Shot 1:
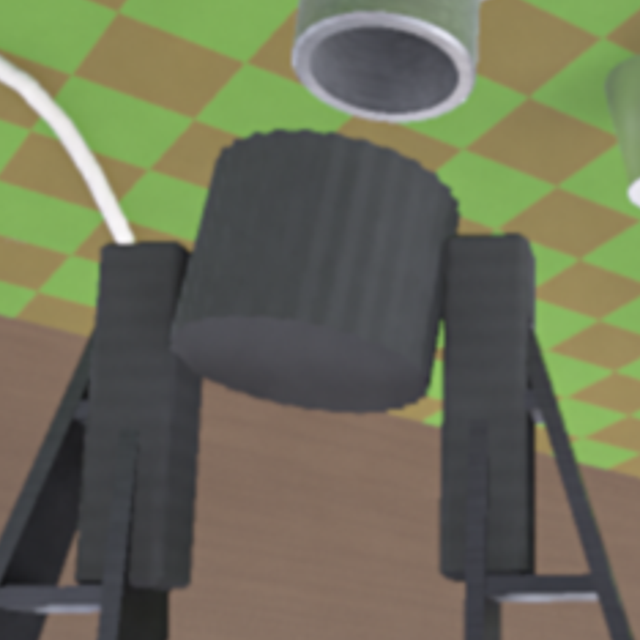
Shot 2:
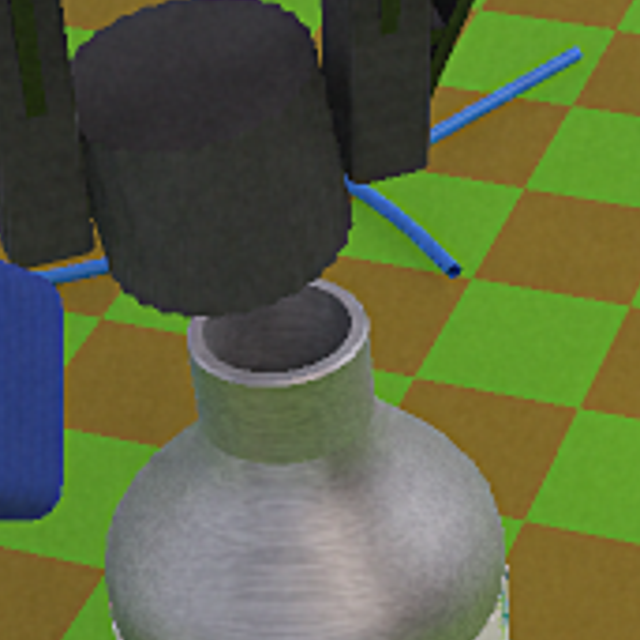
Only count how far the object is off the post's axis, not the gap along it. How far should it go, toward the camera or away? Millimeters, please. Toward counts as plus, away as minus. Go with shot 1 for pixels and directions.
+2.3 mm
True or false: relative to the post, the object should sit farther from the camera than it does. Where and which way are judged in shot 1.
False
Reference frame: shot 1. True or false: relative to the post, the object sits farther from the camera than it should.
True
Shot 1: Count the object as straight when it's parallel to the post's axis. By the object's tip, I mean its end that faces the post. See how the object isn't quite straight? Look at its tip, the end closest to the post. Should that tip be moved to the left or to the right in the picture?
Left
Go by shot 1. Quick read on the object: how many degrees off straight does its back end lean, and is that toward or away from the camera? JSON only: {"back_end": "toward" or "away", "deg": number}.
{"back_end": "away", "deg": 3}
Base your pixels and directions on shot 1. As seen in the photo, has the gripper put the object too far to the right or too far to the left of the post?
It has put it too far to the left.
